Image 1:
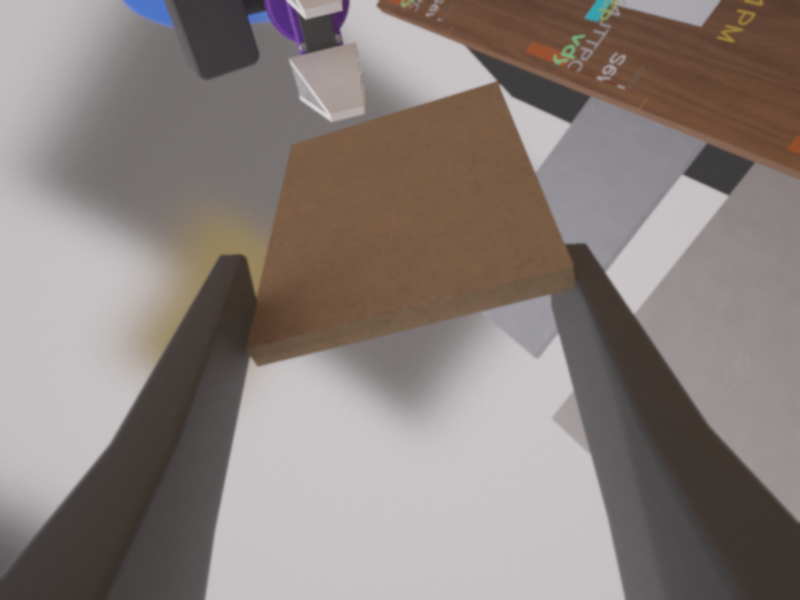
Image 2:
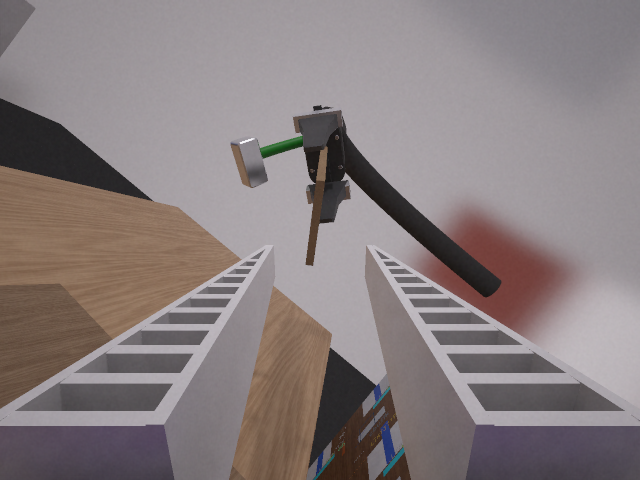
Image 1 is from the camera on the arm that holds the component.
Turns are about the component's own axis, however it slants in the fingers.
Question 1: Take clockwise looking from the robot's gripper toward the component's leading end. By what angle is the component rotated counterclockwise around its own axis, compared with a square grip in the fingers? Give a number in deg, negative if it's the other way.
16
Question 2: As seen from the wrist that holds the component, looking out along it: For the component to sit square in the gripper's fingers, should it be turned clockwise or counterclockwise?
Clockwise
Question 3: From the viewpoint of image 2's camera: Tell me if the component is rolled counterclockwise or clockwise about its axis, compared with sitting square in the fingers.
Clockwise
